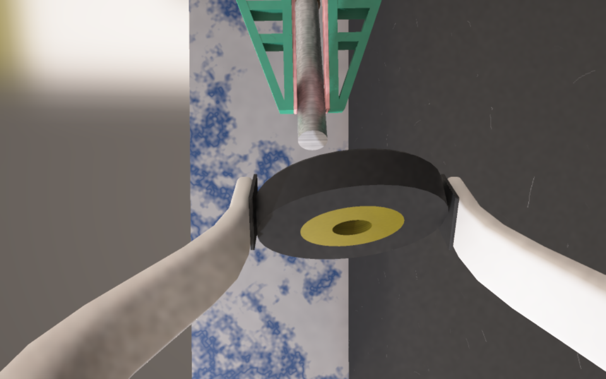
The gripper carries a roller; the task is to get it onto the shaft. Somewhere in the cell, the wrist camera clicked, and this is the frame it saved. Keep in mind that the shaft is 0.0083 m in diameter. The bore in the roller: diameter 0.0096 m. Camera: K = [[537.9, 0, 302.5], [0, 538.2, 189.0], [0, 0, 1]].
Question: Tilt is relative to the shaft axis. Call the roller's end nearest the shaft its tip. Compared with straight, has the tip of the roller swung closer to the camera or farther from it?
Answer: closer
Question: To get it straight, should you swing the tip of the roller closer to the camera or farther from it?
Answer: farther
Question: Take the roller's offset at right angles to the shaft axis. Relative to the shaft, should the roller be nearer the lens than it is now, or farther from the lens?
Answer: Farther
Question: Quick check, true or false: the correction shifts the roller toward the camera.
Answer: False
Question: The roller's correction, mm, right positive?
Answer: -8.2 mm
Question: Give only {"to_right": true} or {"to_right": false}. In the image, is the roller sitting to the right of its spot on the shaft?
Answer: {"to_right": true}
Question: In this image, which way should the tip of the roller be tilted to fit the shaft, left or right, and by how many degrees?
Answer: Right, 3 degrees
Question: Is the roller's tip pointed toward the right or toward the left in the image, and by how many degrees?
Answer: Toward the left, 3°
